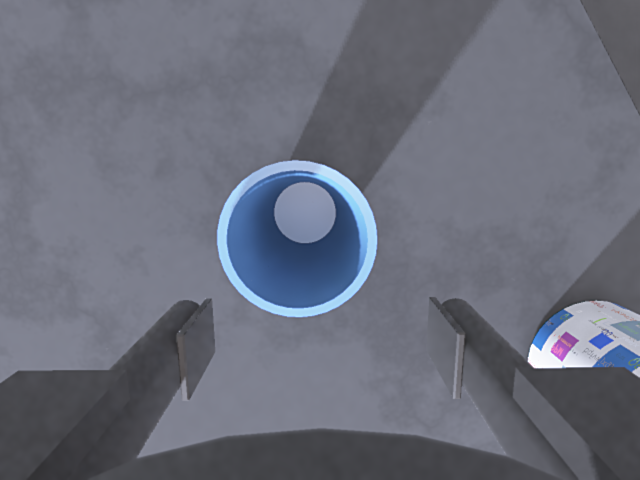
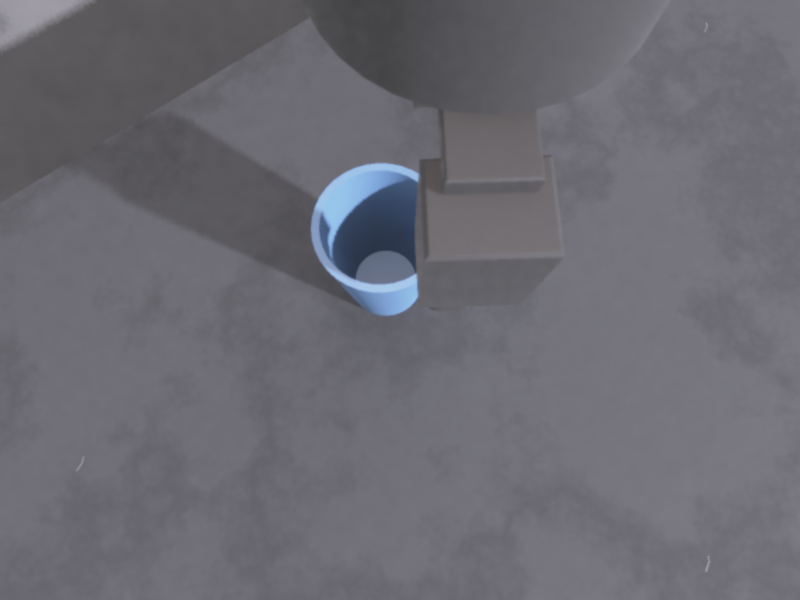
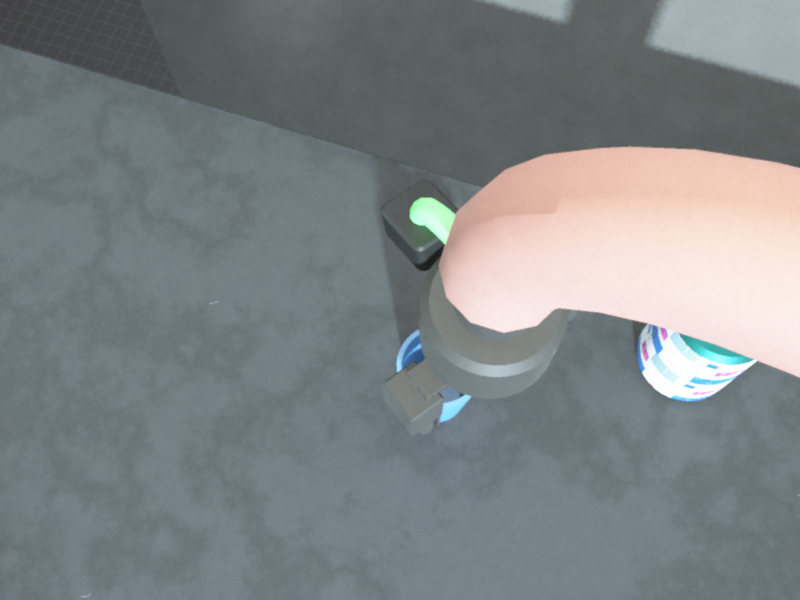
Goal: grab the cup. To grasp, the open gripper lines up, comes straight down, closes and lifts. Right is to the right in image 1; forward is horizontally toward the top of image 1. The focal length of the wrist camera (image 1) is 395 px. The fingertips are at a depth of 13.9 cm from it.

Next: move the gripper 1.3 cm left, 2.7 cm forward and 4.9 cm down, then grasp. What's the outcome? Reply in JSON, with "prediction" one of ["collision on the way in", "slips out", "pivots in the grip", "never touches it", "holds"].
{"prediction": "holds"}
